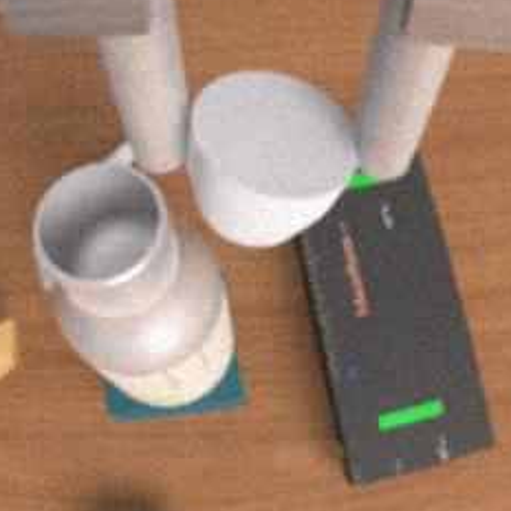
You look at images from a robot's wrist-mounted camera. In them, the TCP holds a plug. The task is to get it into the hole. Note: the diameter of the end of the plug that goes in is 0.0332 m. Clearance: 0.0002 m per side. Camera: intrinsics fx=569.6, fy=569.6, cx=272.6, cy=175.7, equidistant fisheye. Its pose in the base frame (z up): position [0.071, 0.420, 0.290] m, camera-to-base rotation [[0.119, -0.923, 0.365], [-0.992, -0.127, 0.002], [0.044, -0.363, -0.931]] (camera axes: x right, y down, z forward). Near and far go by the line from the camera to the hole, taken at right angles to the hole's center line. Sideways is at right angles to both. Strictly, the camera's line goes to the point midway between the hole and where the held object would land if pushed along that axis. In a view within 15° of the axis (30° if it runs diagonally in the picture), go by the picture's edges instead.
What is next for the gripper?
Swing the plug's tail end 16° left and 3° towards the camera, pivoting on its leading end. Move the plug 3.78 cm left and 1.57 cm away from the camera. Then guide it straight in.
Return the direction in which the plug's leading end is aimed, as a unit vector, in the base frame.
[-0.33, 0.18, -0.93]
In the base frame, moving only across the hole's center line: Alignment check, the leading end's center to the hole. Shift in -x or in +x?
-x
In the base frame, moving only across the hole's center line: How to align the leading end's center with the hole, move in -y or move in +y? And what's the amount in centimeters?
4.08 cm +y
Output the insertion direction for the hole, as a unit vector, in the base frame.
[-0.18, -0.05, -0.98]
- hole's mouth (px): (97, 220)
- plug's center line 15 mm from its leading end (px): (267, 157)
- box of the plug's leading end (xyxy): [196, 157, 303, 245]
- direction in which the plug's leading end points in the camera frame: [-0.26, 0.62, 0.74]
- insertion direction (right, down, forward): [-0.01, 0.53, 0.85]
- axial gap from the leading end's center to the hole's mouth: 1.52 cm
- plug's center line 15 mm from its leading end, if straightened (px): (249, 163)
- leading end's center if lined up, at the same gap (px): (82, 191)
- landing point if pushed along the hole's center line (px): (252, 228)
